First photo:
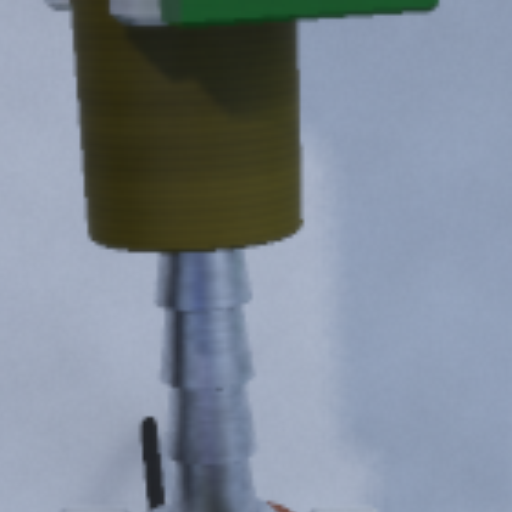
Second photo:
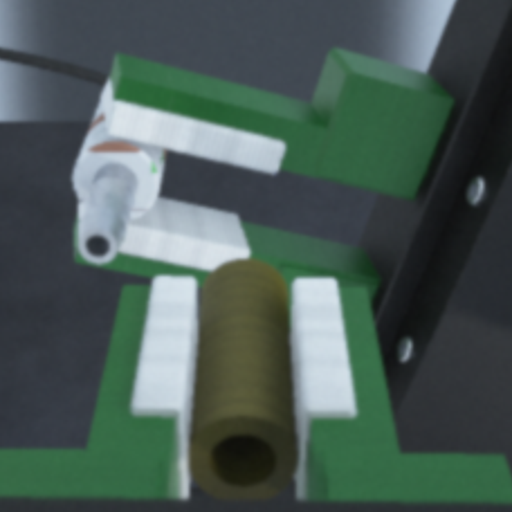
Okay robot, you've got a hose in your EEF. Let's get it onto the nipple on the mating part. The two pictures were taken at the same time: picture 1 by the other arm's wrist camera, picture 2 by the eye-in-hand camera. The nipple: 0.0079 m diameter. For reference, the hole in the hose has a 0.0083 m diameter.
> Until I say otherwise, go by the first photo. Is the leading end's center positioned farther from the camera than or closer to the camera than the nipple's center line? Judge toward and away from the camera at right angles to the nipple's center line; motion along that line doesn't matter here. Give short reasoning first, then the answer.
The first photo: leading end at (195, 233), nipple at (199, 224)
The second photo: leading end at (244, 296), nipple at (97, 246)
Let g be the gap along the axis, d the offset away from the first photo's camera, and s the offset to the right in the first photo
s ≈ -0.3 mm
In the first photo it looks -0.5 mm out along the axis: 0.99 g + 0.17 d = -0.5
In the second photo it looks 24.1 mm across the axis (right is positive): -1.0 d - 0.05 s = 24.1
Solving: g = 3.6 mm, d = -24.1 mm
So: closer
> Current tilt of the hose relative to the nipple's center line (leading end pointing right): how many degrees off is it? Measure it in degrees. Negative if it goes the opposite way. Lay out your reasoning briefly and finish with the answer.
Leading end at (195, 233)
10 mm back along its center line: (187, 69)
If it were straight, that would be at (187, 69)
The difference has a component of 0.0 px left
At about 16.21 px/mm, that's 0.0 / 16.21 = 0.0 mm
Its rear end leans asin(0.0 / 10) = 0° that way
So: 0
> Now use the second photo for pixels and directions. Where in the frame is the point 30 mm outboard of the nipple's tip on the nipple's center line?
(68, 347)
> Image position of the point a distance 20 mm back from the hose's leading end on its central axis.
(243, 365)
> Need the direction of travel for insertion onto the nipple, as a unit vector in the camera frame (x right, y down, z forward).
[0.01, -0.54, 0.84]
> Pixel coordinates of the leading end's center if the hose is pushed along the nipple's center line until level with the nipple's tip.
(244, 285)
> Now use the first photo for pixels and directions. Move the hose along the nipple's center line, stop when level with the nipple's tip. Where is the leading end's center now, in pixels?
(198, 289)
